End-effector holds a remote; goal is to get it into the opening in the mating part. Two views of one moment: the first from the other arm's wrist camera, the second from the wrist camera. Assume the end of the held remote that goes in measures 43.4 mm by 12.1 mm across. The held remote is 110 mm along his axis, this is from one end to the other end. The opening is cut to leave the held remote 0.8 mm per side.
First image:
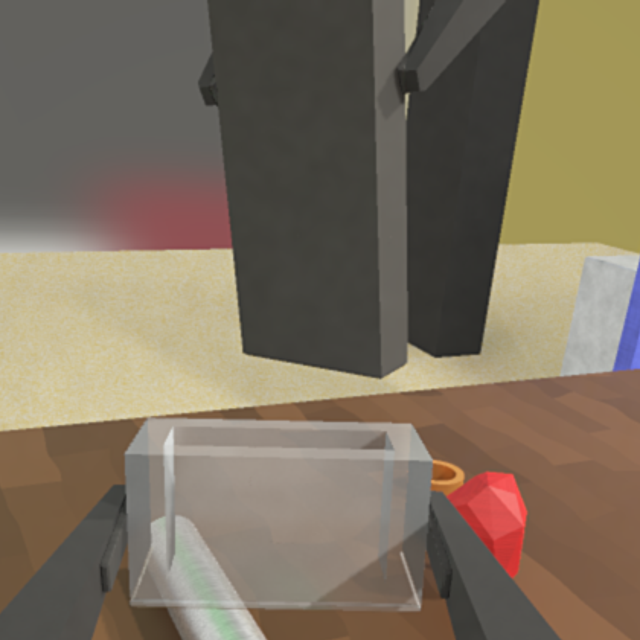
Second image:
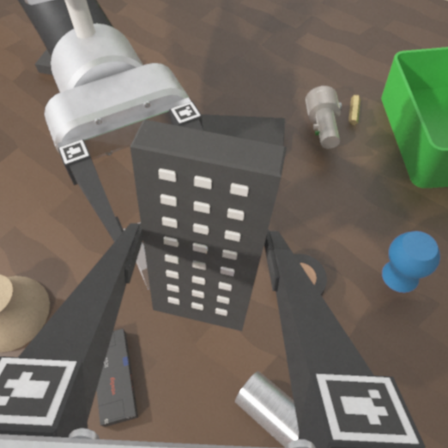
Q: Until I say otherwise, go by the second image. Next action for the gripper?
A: Tilt the remote's rear end 3° left and 9° toward the camera, pivoting on its tip. Roll it 38° counterclockwise, as seen from its rear end. Shift the remote 5.7 mm left and 47.6 mm away from the camera. Then slide it straight in.
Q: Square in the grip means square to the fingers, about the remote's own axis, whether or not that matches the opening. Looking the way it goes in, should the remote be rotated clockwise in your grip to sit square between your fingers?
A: No
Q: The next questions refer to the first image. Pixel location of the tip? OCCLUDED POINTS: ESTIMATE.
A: (322, 360)
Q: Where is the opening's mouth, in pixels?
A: (279, 437)
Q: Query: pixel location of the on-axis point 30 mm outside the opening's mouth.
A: (282, 287)
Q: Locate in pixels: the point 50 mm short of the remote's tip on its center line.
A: (310, 152)
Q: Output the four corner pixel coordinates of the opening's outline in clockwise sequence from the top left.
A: (173, 426), (386, 430), (394, 450), (163, 445)
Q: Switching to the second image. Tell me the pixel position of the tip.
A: (200, 309)
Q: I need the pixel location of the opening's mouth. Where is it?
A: (182, 228)
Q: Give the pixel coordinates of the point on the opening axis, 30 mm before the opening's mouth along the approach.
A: (179, 201)
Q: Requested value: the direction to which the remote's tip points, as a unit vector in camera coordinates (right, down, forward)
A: [-0.04, 0.60, 0.80]
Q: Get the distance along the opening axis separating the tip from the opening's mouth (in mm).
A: 7.2 mm
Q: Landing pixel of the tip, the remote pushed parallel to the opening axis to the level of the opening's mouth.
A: (200, 313)
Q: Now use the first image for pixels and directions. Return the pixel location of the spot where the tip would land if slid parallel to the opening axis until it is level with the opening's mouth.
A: (321, 387)
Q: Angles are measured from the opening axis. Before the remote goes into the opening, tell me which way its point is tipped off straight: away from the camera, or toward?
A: Away
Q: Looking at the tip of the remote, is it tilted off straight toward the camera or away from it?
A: Away
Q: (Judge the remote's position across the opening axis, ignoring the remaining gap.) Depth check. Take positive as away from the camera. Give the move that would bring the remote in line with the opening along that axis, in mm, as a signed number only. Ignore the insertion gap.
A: -47.1
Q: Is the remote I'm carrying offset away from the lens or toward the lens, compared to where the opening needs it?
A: It's offset away from the lens.
